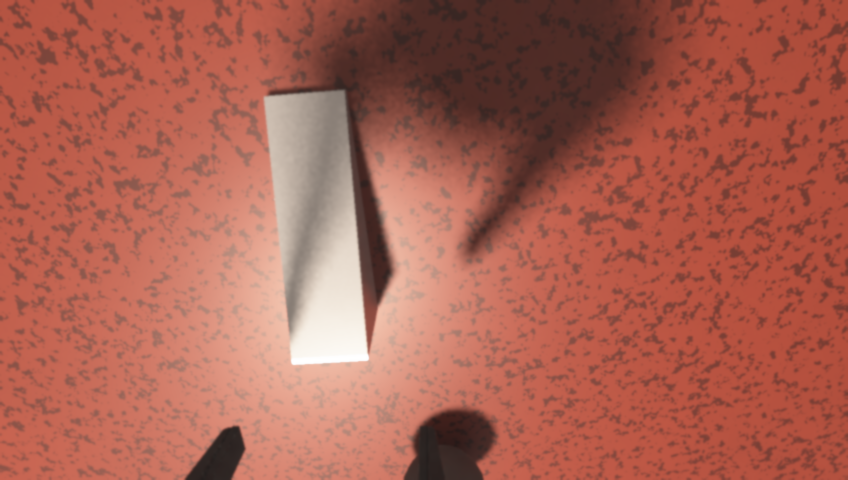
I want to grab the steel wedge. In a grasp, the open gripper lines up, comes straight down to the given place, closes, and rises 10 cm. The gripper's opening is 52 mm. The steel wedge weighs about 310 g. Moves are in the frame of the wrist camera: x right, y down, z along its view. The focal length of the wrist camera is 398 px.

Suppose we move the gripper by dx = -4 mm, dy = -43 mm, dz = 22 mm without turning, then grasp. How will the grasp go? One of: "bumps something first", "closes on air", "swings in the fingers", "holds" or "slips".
holds
